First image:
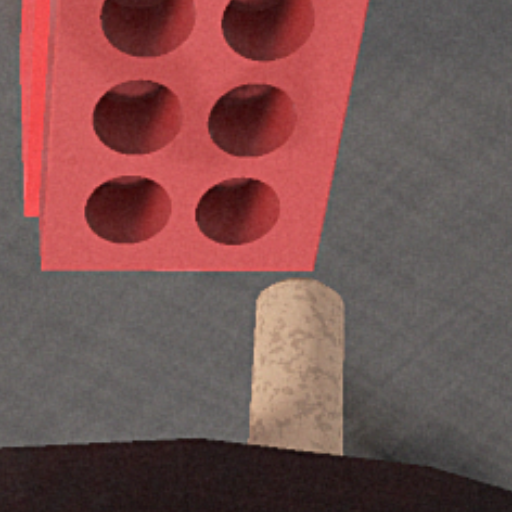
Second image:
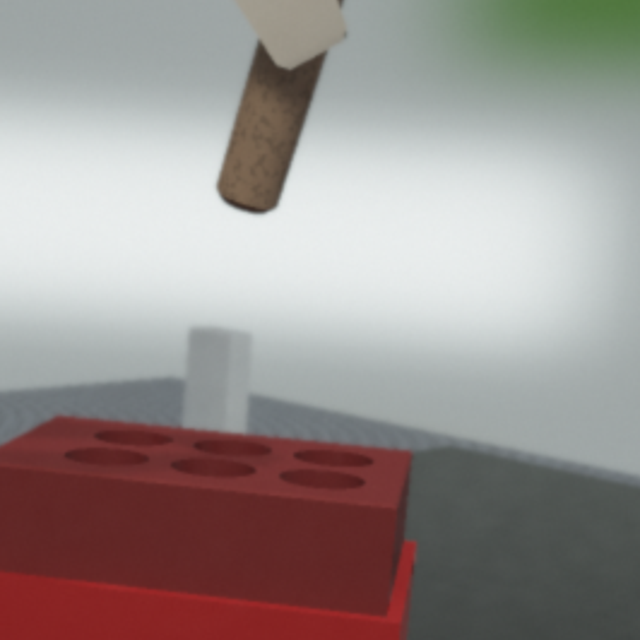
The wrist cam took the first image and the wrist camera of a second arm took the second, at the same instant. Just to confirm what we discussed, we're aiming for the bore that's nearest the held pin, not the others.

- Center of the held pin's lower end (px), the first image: (300, 294)
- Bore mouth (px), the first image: (252, 121)
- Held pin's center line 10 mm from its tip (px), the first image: (298, 369)
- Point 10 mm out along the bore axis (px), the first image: (263, 164)
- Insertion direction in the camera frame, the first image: [-0.12, -0.58, 0.81]
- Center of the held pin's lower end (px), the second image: (243, 206)
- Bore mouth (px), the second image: (232, 447)
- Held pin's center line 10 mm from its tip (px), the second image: (263, 141)
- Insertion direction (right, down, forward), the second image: [-0.07, 0.97, 0.22]
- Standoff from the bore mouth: 37 mm
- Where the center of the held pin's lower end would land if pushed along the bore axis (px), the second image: (227, 447)
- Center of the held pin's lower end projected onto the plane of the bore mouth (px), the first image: (252, 116)
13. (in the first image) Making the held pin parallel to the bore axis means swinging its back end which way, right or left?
Right
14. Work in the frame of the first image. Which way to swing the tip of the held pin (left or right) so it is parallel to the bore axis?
Left
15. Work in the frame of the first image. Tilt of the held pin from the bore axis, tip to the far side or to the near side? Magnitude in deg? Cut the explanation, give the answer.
11° to the near side
